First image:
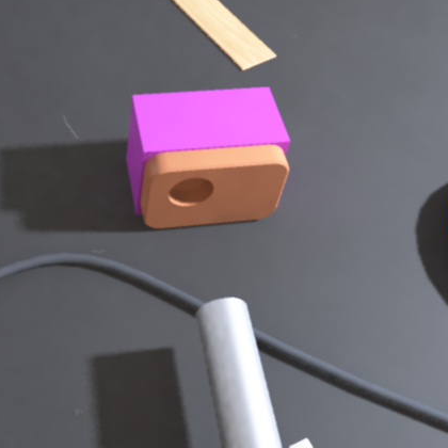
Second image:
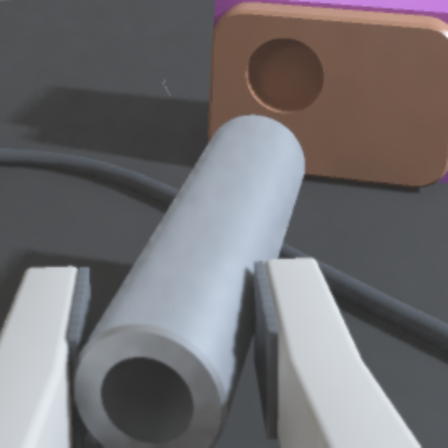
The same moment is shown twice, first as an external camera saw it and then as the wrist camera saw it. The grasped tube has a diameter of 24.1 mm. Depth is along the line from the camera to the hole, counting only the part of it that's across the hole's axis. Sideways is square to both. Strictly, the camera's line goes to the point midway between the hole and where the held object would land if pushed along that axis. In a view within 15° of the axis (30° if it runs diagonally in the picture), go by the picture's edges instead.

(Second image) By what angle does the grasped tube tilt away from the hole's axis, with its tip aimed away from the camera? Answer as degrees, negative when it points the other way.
-1
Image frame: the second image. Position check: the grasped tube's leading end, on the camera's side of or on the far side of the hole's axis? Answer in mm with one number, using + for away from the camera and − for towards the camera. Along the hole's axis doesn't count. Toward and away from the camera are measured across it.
2
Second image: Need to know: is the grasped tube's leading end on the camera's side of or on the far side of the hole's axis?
far side
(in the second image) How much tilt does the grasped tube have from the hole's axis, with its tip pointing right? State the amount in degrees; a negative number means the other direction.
1
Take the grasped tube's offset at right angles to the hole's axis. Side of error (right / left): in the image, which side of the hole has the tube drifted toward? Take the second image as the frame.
Right
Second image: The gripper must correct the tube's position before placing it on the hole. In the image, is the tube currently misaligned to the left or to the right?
To the right
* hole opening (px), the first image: (191, 192)
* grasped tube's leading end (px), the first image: (221, 311)
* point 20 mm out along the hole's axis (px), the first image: (199, 223)
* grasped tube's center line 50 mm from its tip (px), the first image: (246, 422)
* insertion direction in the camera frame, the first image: [-0.16, -0.68, 0.71]
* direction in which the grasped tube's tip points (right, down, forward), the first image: [-0.14, -0.69, 0.71]
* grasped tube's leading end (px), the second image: (255, 162)
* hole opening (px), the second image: (284, 75)
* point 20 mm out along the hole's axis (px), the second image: (276, 95)
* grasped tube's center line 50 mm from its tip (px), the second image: (211, 259)
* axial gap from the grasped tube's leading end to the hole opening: 67 mm
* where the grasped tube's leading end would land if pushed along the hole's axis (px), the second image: (286, 83)
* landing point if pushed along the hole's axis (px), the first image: (192, 194)
